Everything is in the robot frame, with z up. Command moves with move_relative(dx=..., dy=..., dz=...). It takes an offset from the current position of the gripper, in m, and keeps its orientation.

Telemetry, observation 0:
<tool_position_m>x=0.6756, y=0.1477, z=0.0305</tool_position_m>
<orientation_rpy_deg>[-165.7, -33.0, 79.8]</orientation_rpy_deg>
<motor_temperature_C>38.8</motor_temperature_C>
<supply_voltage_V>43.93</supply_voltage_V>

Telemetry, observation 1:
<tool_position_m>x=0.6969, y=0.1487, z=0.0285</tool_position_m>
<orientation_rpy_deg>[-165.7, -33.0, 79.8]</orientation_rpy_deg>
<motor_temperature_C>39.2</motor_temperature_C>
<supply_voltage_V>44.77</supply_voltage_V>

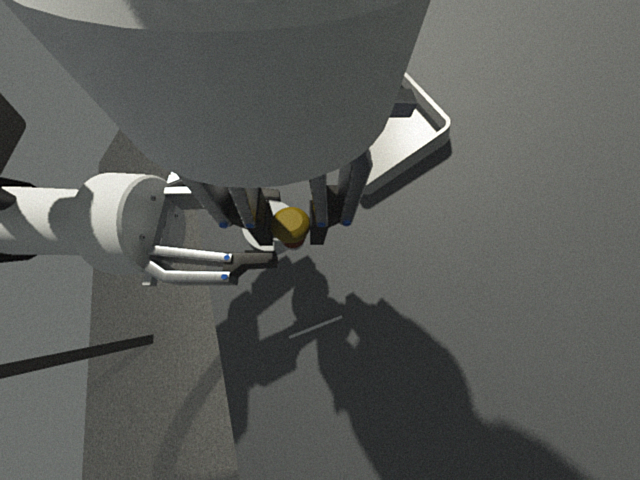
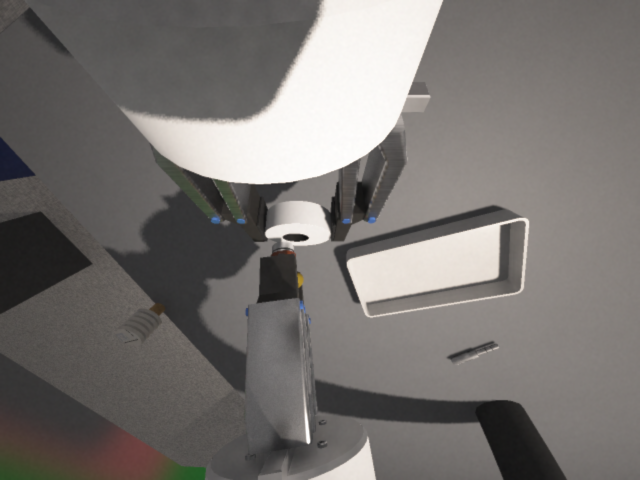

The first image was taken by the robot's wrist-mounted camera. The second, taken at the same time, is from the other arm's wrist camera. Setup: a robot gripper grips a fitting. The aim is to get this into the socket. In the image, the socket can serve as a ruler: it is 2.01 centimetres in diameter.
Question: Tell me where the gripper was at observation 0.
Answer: x=0.6756, y=0.1477, z=0.0305
